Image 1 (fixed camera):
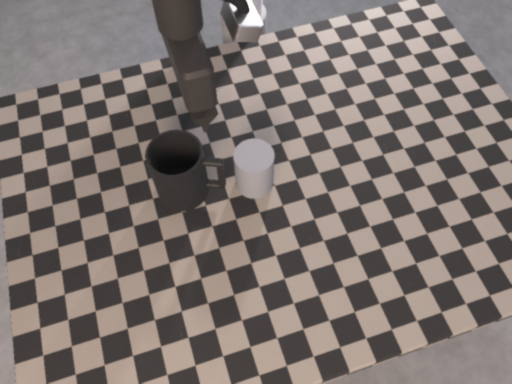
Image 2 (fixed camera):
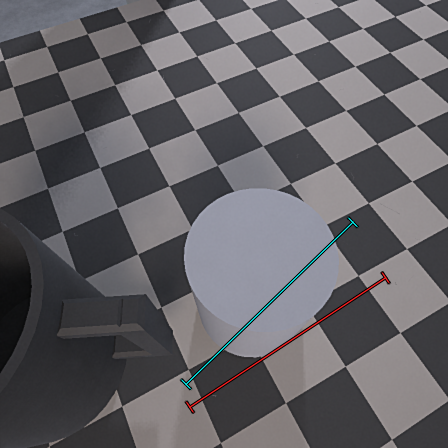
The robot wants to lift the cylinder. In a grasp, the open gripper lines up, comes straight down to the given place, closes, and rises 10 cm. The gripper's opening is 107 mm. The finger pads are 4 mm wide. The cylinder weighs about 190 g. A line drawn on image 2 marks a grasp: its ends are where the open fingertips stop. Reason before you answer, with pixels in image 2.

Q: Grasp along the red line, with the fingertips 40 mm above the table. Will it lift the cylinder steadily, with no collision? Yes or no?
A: Open fingertips: (189, 407) and (385, 277)
Way in: clear.
The fingers overlap it by 35 mm from their tips.
They meet a corner or a slope.
That's too steep for friction to hold.
Answer: No
